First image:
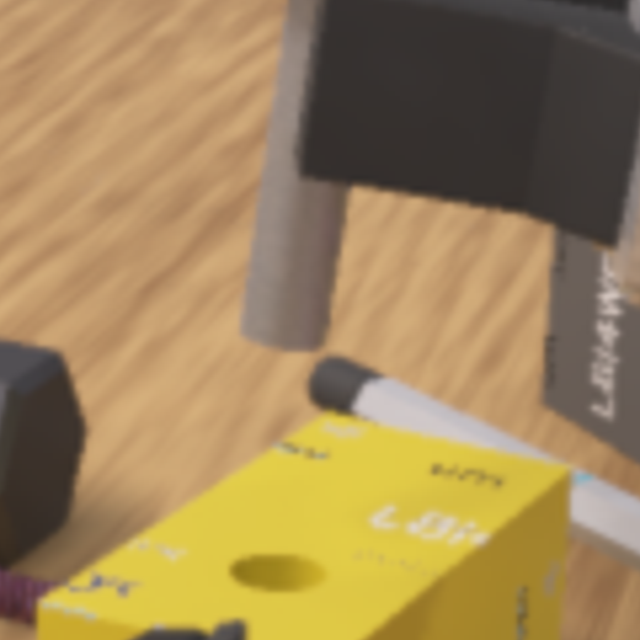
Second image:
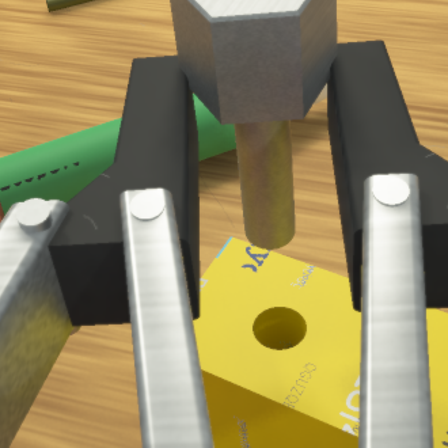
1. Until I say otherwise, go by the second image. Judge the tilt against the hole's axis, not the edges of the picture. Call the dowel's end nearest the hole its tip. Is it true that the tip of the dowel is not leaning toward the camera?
Yes
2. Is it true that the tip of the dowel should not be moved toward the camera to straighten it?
No
